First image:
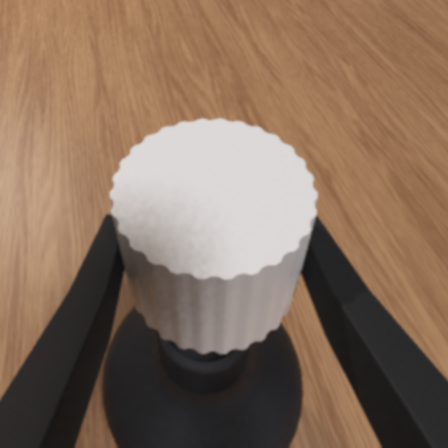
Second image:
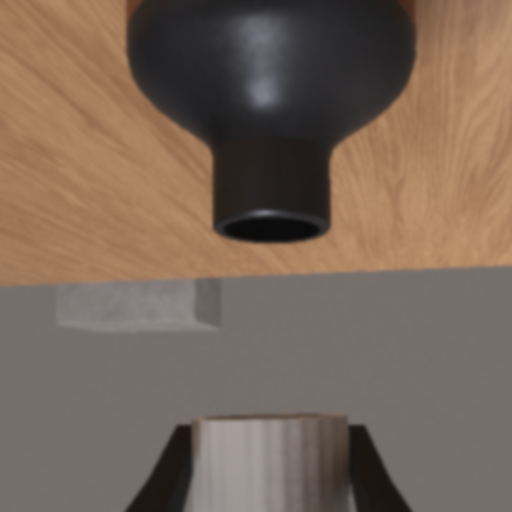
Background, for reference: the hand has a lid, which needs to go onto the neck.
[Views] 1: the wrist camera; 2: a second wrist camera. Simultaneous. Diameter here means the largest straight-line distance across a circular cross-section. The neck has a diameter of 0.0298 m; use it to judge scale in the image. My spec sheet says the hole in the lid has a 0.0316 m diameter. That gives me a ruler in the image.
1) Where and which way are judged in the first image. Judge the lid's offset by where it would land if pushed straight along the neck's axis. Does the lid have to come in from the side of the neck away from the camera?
No

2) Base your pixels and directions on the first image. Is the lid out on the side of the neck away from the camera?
No

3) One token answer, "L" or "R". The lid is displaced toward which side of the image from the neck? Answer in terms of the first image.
R
